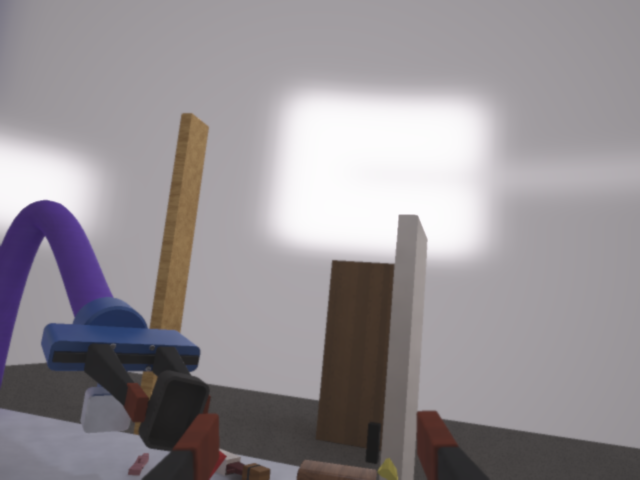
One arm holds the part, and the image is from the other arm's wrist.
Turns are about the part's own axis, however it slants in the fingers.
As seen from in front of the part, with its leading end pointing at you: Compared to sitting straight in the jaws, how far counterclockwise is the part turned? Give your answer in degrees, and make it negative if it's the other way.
-11
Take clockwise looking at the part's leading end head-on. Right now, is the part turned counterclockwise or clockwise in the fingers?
clockwise
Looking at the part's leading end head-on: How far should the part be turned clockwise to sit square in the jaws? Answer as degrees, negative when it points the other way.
-11
